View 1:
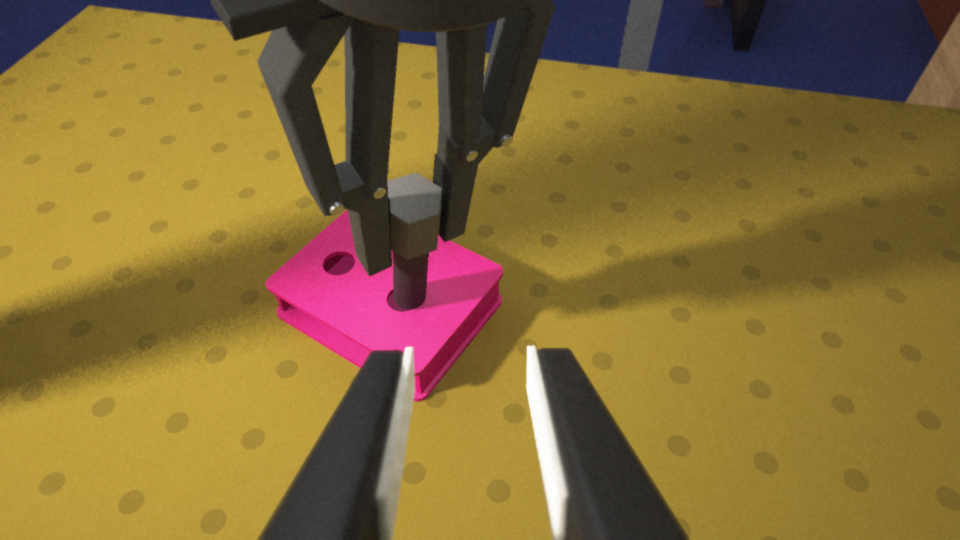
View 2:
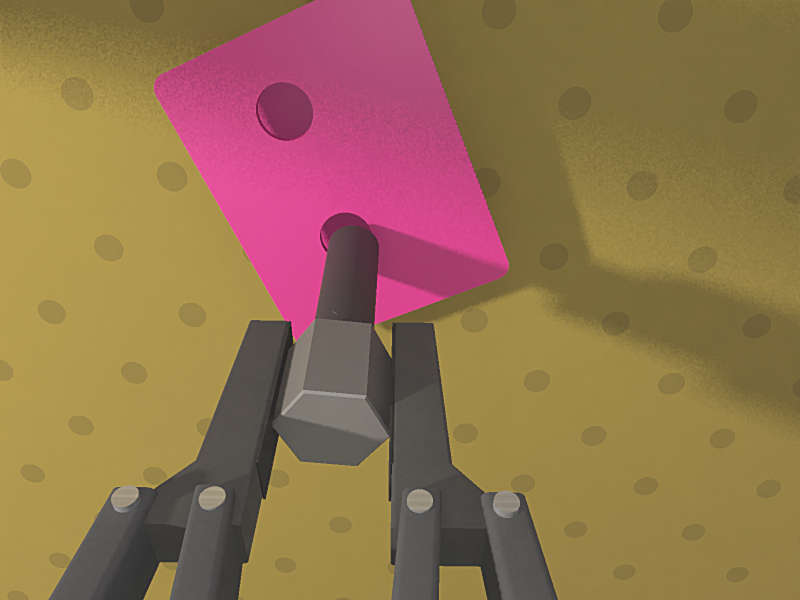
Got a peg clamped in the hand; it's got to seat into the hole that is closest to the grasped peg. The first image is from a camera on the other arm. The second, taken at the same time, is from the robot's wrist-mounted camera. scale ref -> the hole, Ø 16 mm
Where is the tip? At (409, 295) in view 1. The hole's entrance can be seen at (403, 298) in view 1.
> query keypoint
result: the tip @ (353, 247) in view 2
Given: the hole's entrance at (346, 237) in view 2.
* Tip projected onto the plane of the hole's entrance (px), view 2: (354, 243)
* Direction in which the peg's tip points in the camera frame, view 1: [-0.10, 0.53, 0.84]
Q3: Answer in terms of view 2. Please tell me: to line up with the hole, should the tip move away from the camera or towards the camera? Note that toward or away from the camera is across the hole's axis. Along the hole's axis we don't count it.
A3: Towards
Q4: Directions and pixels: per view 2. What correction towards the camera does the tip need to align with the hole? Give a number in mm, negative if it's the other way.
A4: +1.4
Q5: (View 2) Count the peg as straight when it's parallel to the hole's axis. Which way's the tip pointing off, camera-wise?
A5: Toward the camera.
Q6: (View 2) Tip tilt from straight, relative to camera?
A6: 10° toward the camera.
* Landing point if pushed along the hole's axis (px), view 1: (410, 298)
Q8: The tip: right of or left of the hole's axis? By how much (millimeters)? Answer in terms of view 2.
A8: 2.9 mm right
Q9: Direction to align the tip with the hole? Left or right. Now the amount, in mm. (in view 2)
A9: 2.9 mm left
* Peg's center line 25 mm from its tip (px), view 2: (347, 296)
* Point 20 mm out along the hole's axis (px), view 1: (399, 270)
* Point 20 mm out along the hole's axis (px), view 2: (339, 263)
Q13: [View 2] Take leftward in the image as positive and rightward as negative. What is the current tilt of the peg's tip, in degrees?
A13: 3°
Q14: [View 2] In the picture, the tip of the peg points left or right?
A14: left
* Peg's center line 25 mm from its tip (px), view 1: (410, 266)
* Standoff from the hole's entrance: 2.9 mm
